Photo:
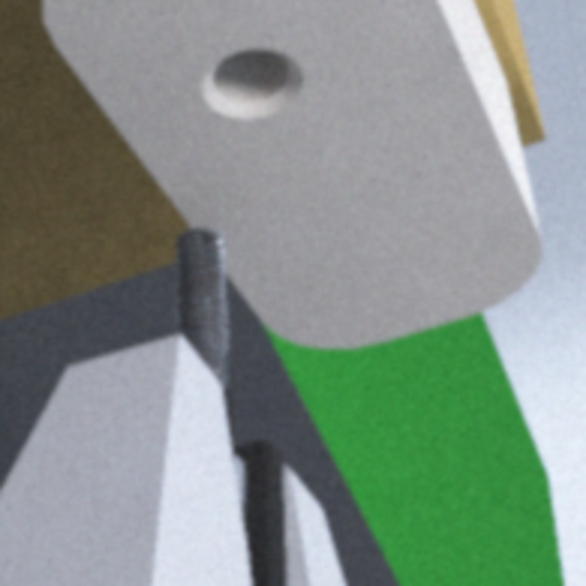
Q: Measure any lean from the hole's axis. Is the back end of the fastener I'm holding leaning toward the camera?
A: Yes.
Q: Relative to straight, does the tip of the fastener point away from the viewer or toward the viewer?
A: away
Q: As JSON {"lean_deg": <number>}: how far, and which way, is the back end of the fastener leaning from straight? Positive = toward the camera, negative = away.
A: {"lean_deg": 3.6}
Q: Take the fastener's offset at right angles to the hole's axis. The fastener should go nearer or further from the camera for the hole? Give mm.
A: Nearer, 11.4 mm.
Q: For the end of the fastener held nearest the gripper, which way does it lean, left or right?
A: left
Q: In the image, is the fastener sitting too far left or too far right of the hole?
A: Left
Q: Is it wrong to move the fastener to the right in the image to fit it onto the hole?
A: No
